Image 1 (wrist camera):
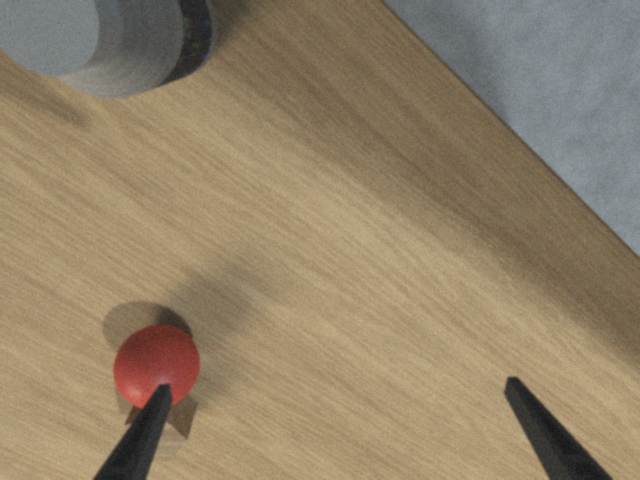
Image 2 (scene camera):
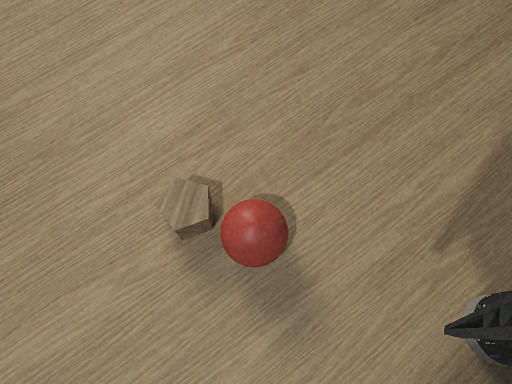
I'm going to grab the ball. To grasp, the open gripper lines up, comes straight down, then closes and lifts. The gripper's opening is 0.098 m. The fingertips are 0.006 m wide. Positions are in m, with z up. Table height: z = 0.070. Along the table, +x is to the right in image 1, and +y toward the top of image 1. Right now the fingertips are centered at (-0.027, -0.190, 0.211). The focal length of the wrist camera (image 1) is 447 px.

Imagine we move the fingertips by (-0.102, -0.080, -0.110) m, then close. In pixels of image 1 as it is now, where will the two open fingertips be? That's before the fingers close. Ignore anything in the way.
(64, 364) and (234, 361)

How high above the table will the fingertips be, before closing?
0.030 m

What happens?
It's held firmly, and lifts cleanly.
